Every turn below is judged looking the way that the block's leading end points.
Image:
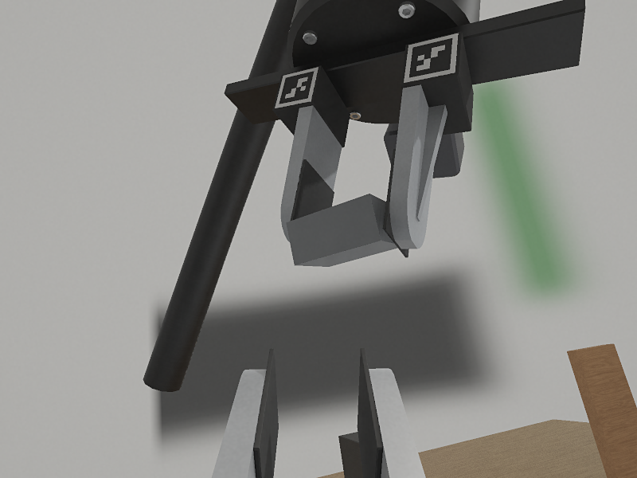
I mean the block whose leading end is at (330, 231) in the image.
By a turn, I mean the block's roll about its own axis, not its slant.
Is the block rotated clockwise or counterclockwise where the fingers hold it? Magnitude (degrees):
15 degrees clockwise
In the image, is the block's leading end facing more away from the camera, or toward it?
Toward
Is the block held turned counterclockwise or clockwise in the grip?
Clockwise
